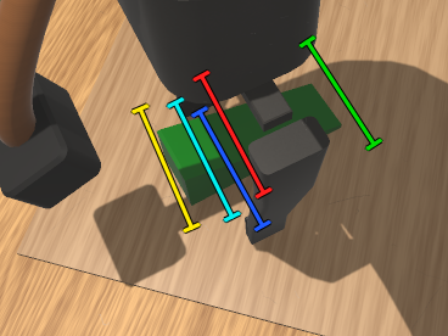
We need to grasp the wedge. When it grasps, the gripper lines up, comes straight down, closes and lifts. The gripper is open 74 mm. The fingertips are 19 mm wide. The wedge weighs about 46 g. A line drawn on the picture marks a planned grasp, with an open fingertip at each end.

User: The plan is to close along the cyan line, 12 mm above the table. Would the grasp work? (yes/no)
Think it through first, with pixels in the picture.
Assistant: Open fingertips: [175, 102] and [232, 216]
Way in: clear.
The fingers overlap it by 19 mm from their tips.
Width at the pads: 32 mm
Once gripped, the pads press on it head-on.
Weight: about 46 g
Center of mass: [232, 144], 18 mm horizontally from the middle of where it's gripped
The pads can hold that.
Answer: yes
